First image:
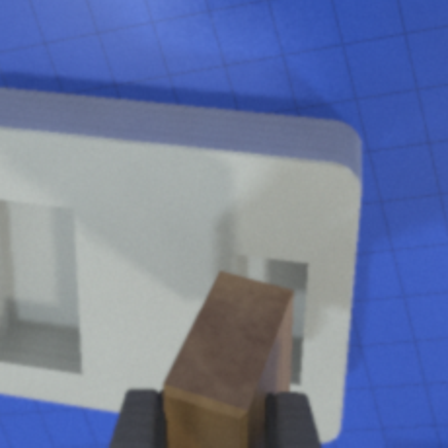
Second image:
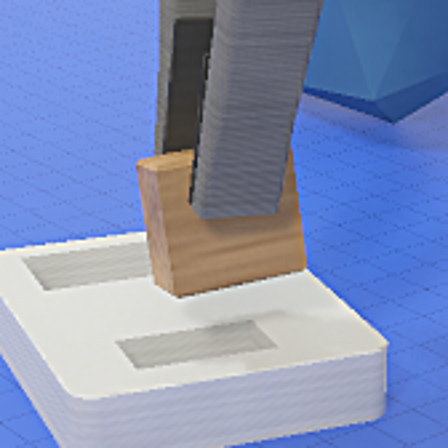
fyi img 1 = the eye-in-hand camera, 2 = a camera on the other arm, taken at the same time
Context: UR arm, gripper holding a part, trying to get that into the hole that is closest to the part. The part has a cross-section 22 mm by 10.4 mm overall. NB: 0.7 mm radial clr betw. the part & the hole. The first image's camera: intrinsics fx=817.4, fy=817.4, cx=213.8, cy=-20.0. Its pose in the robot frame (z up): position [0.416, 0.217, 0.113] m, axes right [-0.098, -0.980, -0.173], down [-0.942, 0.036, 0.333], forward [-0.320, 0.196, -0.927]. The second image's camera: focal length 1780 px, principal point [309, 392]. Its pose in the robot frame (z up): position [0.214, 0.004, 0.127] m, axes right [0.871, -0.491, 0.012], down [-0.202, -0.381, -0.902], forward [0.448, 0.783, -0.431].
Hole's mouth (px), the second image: [196, 344]
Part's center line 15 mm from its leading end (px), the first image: [220, 428]
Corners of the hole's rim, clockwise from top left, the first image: [229, 253], [308, 263], [300, 385], [226, 374]

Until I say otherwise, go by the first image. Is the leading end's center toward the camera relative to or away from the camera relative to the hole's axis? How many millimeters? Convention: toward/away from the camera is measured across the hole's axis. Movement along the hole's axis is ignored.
Toward, 6.0 mm

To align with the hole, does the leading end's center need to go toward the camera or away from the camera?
Away
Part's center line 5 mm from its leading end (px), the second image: [226, 249]
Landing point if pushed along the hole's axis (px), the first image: [265, 288]
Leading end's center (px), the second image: [231, 279]
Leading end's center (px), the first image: [257, 337]
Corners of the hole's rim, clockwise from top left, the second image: [114, 341], [251, 319], [279, 347], [137, 370]
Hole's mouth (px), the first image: [265, 321]

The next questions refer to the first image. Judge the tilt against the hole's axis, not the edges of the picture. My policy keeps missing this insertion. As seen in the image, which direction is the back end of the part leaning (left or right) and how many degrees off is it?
Left, 10 degrees

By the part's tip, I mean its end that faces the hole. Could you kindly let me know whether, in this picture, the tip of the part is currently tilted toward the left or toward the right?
The tip is tilted toward the right.
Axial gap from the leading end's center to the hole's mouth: 9.9 mm

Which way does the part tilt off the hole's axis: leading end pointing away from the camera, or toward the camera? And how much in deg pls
Toward, 5°

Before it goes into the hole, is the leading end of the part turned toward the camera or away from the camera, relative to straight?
toward
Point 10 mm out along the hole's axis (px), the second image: [195, 285]
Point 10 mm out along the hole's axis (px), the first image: [257, 371]
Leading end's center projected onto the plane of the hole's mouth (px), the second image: [231, 337]

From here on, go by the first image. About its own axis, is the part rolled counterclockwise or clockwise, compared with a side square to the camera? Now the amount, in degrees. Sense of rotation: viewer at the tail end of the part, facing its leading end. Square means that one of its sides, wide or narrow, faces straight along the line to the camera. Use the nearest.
Counterclockwise, 15°

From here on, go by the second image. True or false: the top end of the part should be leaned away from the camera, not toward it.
False

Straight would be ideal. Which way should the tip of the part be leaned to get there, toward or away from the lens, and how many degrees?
Away from the lens, 9°
